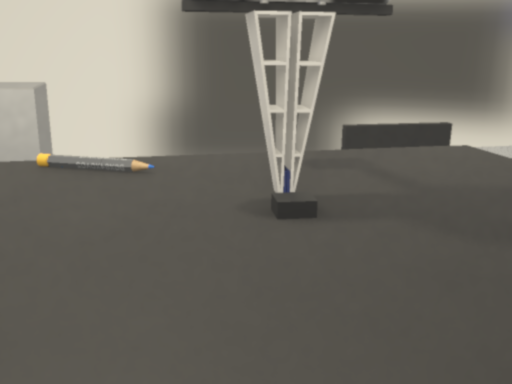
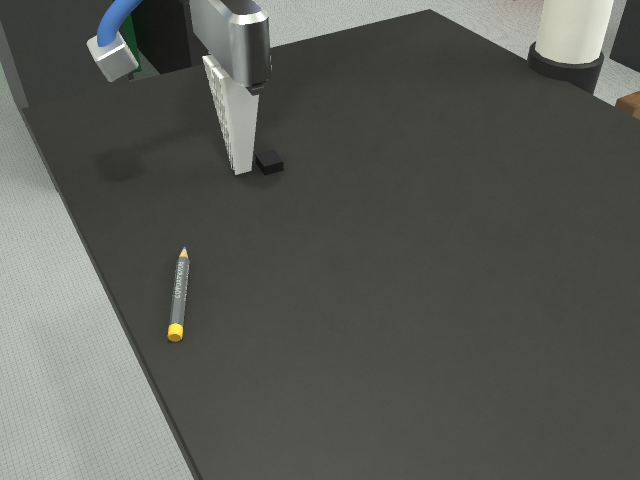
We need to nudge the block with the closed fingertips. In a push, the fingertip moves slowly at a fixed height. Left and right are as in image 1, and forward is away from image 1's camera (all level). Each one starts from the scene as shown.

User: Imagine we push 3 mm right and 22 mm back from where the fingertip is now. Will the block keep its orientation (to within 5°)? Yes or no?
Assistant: Yes

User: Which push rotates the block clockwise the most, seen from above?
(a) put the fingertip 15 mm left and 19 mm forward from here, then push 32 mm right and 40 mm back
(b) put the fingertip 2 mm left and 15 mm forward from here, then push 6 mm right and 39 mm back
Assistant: (a)

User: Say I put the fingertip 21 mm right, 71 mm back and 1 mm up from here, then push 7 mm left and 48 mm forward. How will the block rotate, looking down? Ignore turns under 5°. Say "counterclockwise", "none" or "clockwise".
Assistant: counterclockwise

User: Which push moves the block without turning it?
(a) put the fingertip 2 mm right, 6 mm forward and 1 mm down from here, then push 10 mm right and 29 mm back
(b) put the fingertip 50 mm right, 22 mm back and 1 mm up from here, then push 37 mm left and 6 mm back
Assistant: (b)

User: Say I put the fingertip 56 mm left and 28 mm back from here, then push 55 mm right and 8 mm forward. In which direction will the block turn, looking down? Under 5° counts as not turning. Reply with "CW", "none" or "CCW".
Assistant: CW

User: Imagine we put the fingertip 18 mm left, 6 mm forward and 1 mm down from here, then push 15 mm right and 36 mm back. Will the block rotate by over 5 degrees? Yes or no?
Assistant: Yes
